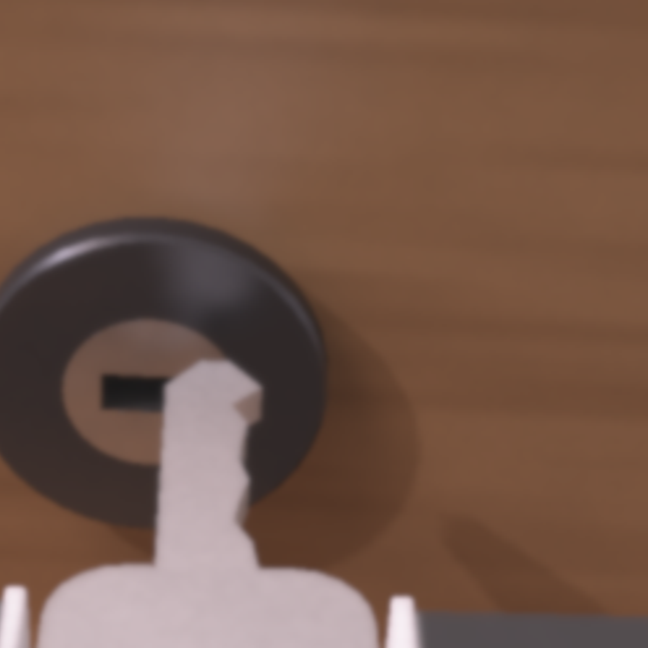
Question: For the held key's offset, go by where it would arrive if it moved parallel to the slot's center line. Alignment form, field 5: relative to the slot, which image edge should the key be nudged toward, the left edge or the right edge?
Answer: Left edge
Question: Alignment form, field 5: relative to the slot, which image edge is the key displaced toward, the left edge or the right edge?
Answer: Right edge
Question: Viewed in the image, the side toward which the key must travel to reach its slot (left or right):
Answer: Left
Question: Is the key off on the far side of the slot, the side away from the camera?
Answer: No
